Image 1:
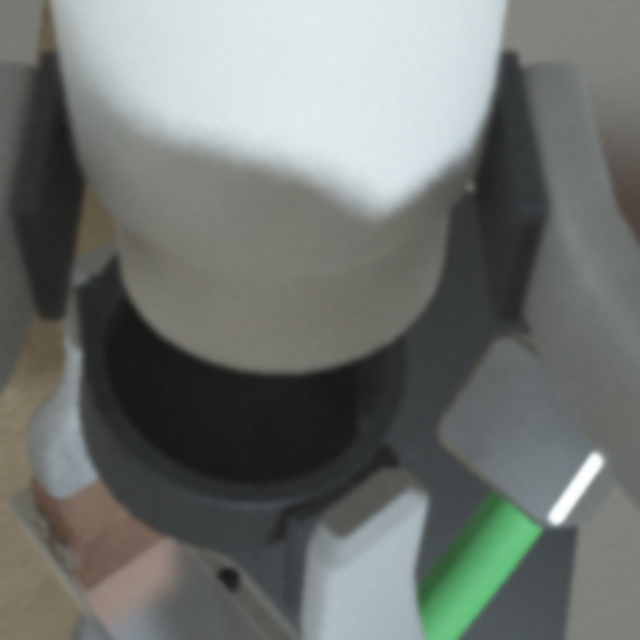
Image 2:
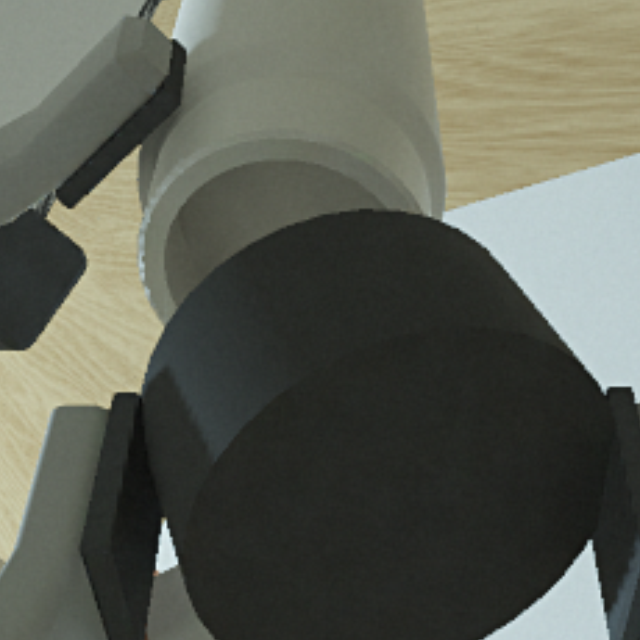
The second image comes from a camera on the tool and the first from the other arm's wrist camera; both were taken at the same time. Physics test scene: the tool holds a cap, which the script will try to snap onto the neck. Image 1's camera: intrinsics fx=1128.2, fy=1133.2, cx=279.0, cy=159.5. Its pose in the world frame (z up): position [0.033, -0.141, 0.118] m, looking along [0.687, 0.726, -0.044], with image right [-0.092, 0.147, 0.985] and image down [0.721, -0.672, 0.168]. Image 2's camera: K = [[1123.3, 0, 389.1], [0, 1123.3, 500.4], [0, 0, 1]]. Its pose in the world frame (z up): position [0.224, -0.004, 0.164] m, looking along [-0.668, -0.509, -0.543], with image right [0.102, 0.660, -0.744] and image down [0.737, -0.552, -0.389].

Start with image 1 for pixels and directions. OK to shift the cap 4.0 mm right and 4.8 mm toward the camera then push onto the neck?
Not yet. Swing the cap's back end 10° right and 15° toward the camera, pivoting on its leading end. Then make that move, and guide it straight on.
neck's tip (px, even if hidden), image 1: (281, 245)
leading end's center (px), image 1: (248, 340)
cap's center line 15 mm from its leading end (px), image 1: (231, 386)
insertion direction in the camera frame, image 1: [-0.01, -0.73, -0.68]
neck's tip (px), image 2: (287, 272)
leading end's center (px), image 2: (341, 394)
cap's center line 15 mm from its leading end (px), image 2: (393, 490)
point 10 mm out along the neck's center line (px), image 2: (283, 324)
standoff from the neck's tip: 21.7 mm
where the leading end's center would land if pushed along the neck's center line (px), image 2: (343, 273)
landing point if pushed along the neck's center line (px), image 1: (242, 213)
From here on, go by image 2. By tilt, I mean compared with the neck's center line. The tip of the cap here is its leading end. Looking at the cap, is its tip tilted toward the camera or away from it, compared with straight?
away
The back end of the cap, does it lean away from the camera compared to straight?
No
